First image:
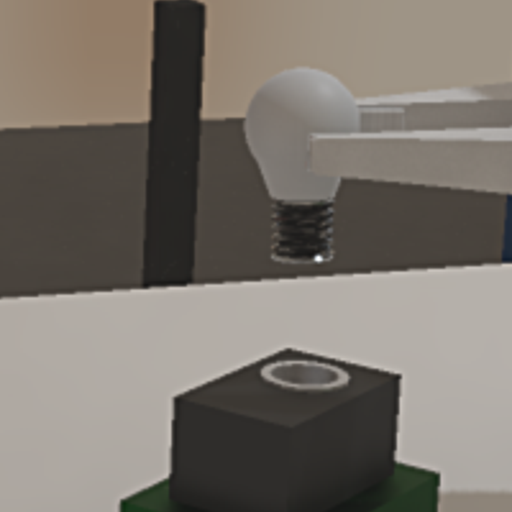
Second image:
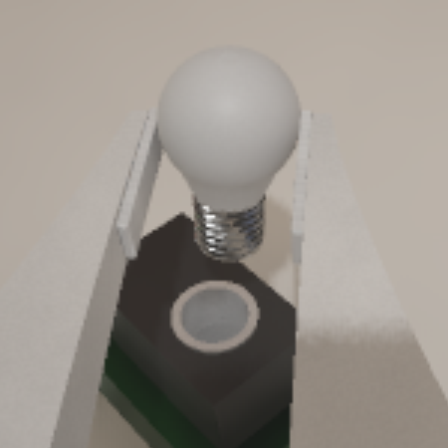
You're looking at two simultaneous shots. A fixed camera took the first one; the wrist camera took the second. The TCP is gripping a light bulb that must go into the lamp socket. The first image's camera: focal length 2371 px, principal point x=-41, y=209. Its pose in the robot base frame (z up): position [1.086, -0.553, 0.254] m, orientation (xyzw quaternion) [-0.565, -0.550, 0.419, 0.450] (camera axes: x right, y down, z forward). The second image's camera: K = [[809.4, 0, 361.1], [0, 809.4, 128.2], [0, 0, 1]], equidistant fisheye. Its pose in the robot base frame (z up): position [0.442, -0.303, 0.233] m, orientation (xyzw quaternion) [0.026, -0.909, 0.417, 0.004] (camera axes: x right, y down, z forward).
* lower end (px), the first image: x=302, y=257
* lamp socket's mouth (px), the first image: x=304, y=374
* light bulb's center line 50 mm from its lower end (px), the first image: x=302, y=73
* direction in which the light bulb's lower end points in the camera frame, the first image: [0.03, 0.98, 0.17]
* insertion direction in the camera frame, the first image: [-0.02, 0.97, 0.24]
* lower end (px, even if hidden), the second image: x=229, y=237
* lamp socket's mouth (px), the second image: x=214, y=314
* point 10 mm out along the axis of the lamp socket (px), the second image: x=210, y=291
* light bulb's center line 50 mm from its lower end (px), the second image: x=229, y=62
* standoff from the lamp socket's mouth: 31 mm
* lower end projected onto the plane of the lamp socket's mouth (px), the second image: x=240, y=313
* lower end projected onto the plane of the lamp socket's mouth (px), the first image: x=296, y=366
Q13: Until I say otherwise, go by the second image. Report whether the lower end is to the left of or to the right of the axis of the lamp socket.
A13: right
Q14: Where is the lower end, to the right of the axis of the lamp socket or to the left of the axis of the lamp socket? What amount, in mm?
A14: right, 7 mm
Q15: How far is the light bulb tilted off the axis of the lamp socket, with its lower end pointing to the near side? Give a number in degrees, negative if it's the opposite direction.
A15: +1
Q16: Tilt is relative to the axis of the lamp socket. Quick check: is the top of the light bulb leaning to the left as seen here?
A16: No.
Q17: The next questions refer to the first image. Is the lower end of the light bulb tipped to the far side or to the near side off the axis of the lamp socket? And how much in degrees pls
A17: near side, 4°
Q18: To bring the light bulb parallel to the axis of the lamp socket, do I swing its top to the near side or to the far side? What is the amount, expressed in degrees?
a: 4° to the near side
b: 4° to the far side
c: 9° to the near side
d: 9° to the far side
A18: a
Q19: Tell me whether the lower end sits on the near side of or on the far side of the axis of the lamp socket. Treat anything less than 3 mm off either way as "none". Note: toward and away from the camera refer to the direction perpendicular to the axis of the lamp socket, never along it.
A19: far side
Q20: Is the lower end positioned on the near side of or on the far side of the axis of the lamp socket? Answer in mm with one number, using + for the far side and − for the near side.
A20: +6
